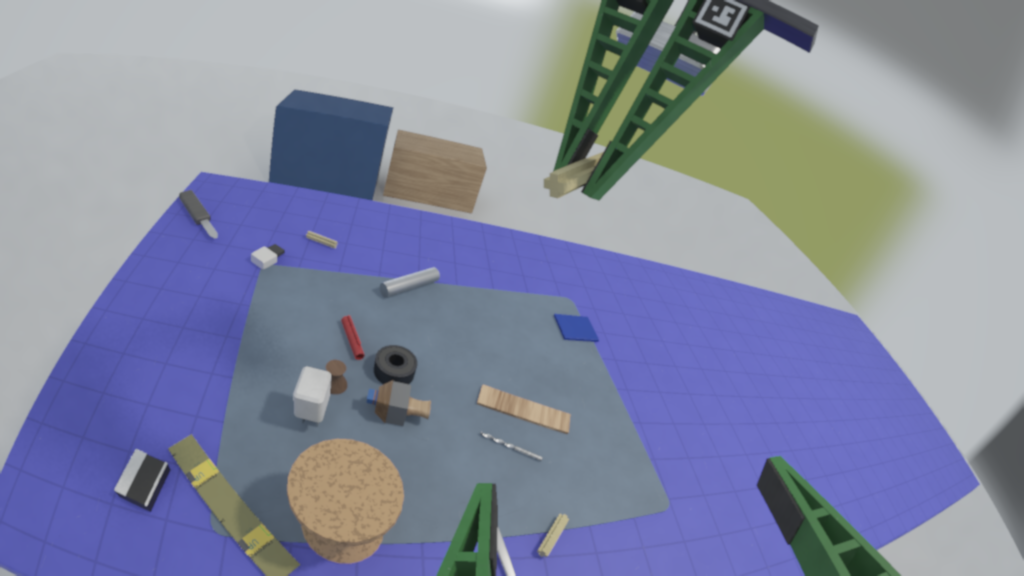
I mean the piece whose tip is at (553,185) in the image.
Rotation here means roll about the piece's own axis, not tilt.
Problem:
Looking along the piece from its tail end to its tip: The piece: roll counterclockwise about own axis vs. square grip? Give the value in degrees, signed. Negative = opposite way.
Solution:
-18
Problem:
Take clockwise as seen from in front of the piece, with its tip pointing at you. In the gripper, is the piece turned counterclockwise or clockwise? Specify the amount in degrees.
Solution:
counterclockwise, 18 degrees
